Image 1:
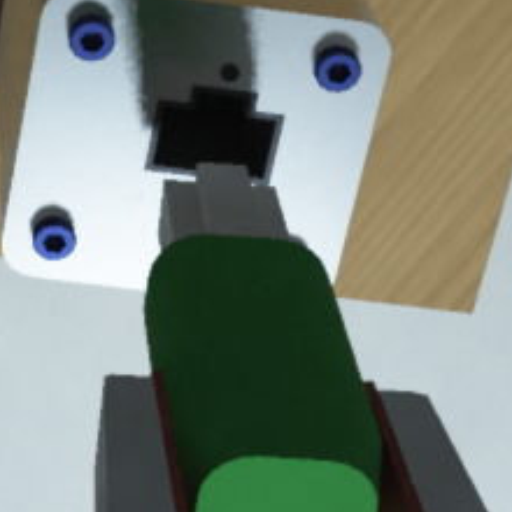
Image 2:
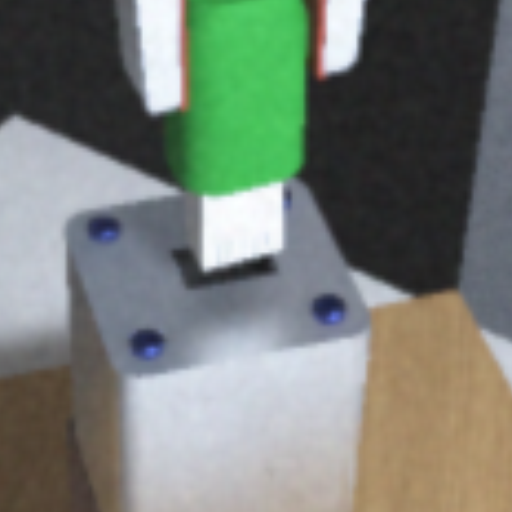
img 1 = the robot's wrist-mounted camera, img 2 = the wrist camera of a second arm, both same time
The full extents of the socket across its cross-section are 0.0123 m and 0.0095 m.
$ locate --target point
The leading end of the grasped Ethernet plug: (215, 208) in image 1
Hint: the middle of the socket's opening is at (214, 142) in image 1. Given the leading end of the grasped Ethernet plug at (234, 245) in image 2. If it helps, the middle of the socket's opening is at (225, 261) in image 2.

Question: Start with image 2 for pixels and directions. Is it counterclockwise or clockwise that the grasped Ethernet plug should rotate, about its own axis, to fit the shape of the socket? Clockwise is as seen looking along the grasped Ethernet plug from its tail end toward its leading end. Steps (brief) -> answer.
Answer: Across its leading end, its midline runs from (194, 256) to (272, 235)
Matched to the socket, that would run from (193, 254) to (273, 237)
So it's rolled about 4° counterclockwise
=> Clockwise
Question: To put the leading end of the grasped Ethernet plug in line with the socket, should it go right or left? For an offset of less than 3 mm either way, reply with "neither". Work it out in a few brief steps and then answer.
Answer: Leading end at (234, 245), socket at (225, 261)
Gap along the axis ≈ 6.4 mm
Pushed straight in, it lands at (232, 280)
Its miss has a component of 8.4 px right
Scale that way ≈ 7.04 px/mm
Offset = 8.4 / 7.04 = 1.2 mm
=> neither
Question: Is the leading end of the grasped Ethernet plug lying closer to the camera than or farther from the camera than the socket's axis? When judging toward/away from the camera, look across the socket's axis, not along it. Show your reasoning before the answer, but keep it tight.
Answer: Image 2: leading end at (234, 245), socket at (225, 261)
Image 1: leading end at (215, 208), socket at (214, 142)
Let g be the gap along the axis, d the offset away from image 2's camera, and s the offset to the right in image 2
s ≈ 1.2 mm
In image 2 it looks 2.2 mm out along the axis: 0.75 g + 0.66 d = 2.2
In image 1 it looks 6.5 mm out along the axis: 0.53 g - 0.63 d + 0.57 s = 6.5
Solving: g = 6.4 mm, d = -3.9 mm
=> Closer
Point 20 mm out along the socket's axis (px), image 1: (244, 251)
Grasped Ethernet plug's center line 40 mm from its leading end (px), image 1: (277, 481)
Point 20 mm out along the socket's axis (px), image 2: (228, 150)
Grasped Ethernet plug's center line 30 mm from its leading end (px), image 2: (234, 68)
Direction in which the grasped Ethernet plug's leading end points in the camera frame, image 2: [0.04, 0.71, 0.70]
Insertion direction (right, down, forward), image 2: [0.02, 0.72, 0.70]
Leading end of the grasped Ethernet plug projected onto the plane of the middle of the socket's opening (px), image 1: (206, 175)
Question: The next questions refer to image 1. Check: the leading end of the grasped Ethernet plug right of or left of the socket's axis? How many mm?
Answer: Left, 1.7 mm
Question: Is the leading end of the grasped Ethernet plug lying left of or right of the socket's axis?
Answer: Left
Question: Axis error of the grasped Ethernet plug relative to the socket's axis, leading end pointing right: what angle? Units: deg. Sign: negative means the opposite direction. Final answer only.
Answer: 1
